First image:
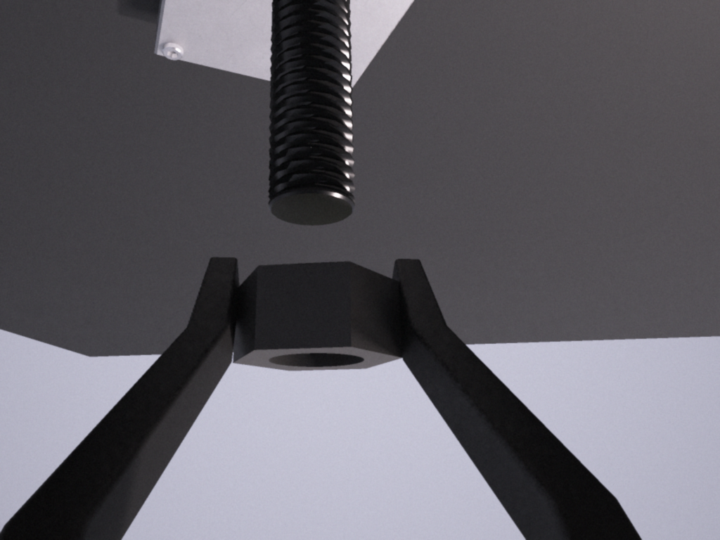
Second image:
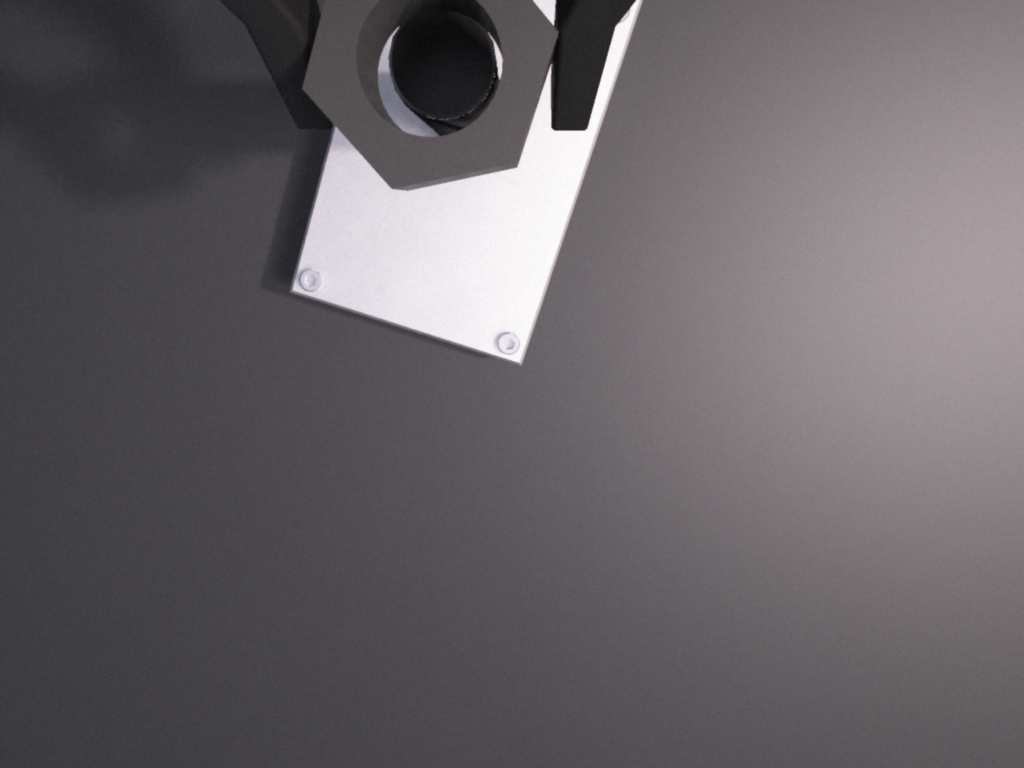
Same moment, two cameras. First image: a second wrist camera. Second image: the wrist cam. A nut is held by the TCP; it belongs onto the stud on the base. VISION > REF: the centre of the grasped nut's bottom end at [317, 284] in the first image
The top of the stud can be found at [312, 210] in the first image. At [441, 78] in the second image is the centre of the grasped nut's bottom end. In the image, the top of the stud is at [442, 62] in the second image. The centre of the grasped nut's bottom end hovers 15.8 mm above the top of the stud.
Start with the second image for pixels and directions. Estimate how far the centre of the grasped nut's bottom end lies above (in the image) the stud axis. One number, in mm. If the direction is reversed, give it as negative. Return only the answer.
-5

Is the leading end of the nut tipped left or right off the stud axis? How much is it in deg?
right, 1°
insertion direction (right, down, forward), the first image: [-0.03, -0.96, 0.30]
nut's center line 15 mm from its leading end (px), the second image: [430, 62]
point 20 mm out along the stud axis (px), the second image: [430, 40]
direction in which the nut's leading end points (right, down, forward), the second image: [0.02, -0.22, 0.98]
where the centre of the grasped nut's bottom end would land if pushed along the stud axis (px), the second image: [449, 92]
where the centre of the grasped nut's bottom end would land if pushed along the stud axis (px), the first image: [316, 219]

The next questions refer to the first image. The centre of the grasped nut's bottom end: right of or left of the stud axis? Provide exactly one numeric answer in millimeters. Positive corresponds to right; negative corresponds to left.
1

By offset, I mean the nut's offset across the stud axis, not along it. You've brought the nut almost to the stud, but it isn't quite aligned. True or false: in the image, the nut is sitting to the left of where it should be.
False
